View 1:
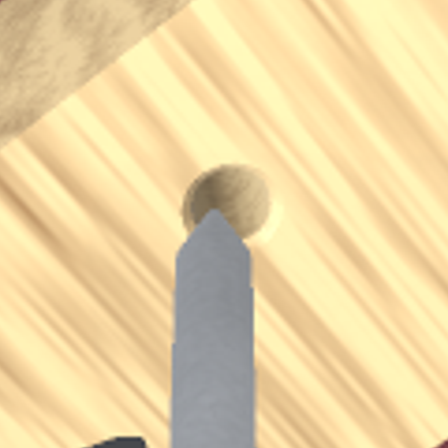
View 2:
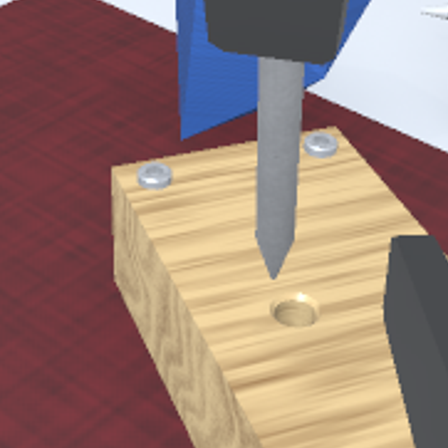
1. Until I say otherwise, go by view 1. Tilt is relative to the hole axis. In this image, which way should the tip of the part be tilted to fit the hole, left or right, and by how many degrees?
Left, 6 degrees
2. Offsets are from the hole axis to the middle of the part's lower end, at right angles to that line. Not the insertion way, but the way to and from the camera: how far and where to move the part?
3.5 mm farther from the camera
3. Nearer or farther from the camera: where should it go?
farther
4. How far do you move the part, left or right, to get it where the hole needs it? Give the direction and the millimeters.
1.3 mm right
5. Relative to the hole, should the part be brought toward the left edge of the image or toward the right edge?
It should be brought toward the right edge.
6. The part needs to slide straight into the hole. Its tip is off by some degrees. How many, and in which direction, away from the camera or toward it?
3 degrees, away from the camera.
